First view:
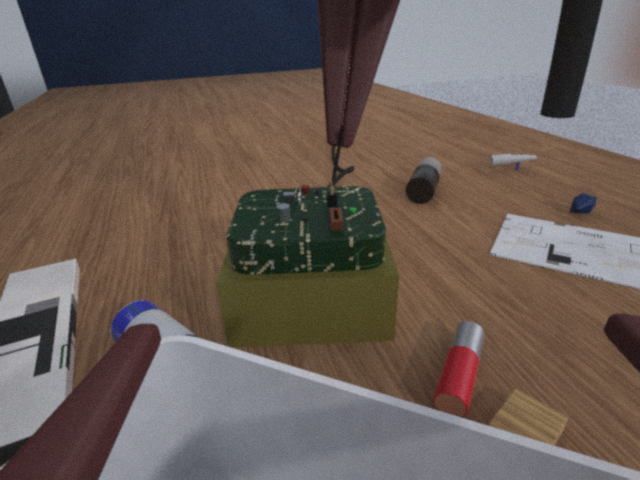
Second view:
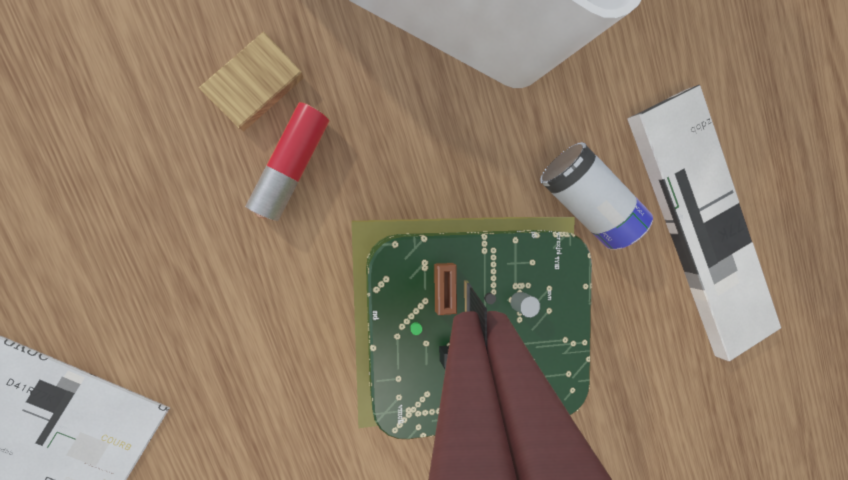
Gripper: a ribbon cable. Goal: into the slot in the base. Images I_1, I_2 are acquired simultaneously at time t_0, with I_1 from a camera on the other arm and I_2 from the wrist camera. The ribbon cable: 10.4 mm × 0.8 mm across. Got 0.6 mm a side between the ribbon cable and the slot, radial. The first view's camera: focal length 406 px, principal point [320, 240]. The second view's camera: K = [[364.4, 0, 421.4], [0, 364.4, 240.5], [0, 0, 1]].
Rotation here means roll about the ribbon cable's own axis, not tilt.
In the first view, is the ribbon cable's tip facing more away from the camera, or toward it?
Away
